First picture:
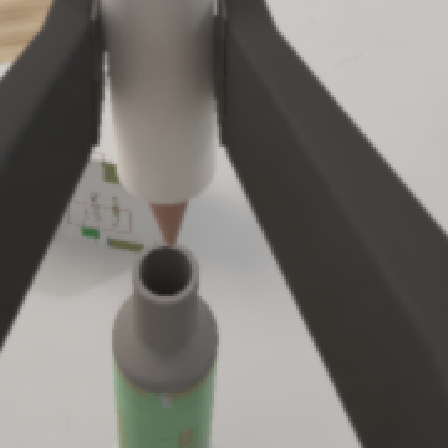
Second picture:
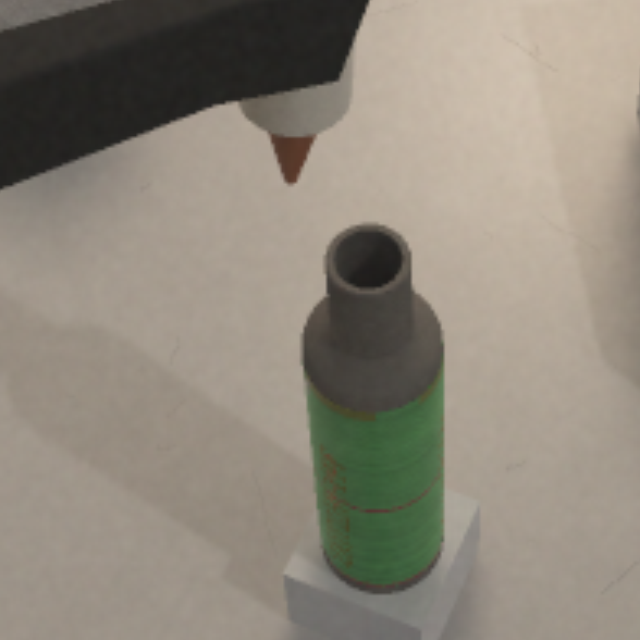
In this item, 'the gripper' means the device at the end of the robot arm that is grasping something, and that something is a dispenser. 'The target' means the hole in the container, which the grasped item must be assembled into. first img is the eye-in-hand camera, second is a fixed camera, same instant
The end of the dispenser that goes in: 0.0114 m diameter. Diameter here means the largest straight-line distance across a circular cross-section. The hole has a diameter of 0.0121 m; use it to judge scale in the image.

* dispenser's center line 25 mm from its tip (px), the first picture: [166, 152]
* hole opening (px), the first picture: [165, 271]
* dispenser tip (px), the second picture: [290, 178]
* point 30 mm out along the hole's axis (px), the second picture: [363, 164]
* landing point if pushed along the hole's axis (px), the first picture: [169, 326]
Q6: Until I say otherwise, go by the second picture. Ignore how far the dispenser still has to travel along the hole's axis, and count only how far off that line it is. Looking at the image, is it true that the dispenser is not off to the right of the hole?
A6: Yes
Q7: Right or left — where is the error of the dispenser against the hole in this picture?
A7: Left
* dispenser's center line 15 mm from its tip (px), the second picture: [292, 120]
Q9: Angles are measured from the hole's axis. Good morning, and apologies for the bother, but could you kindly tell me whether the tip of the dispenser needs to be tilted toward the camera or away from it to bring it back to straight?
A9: Away
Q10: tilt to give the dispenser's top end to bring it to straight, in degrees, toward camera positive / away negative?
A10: +4°
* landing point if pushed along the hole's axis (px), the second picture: [301, 285]
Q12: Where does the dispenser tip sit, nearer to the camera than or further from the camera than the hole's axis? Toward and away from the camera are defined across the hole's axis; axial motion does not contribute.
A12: nearer
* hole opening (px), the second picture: [368, 259]
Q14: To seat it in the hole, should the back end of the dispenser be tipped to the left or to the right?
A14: left
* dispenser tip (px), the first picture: [171, 240]
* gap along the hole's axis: 34 mm
